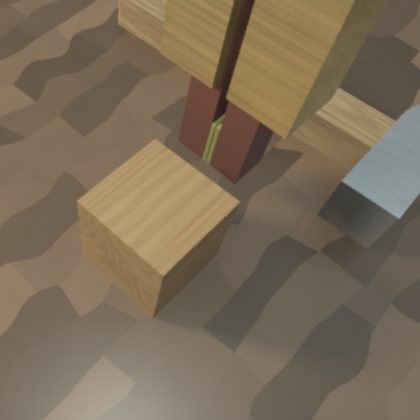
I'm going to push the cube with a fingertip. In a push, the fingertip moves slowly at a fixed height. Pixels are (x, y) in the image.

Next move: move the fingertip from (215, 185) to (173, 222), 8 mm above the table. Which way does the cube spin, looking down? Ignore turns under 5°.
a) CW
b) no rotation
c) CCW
b
